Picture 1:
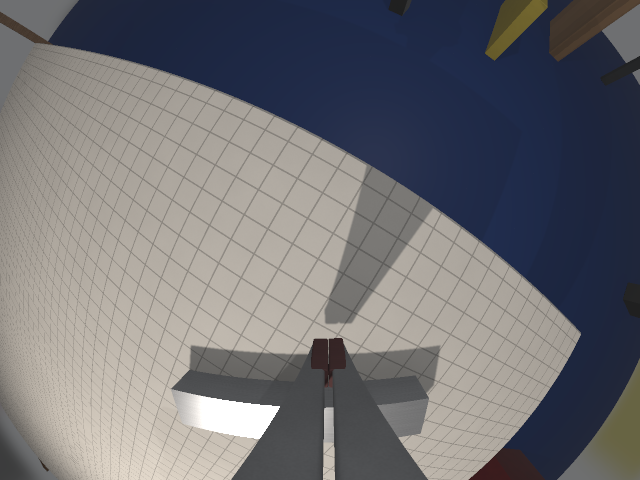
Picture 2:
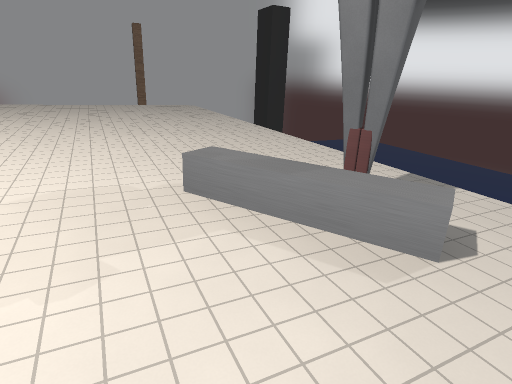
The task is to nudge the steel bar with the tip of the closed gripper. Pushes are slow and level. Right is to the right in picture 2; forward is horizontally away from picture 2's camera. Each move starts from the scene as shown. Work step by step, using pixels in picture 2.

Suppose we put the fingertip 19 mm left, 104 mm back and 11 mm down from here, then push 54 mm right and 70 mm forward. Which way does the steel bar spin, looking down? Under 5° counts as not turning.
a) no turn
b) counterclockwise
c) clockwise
Center of mass: (298, 190)
Path: (379, 270) to (425, 211)
Looking along the push, its line passes 65 mm right of the center of mass.
Pushing on the right turns it counterclockwise.
Answer: b

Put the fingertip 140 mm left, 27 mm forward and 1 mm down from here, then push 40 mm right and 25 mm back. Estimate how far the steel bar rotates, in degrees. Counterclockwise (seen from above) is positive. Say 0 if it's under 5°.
Center of mass: (298, 190)
Path: (169, 160) to (216, 171)
The line of the push goes through the center of mass.
That leaves almost no lever to turn it.
Answer: 0
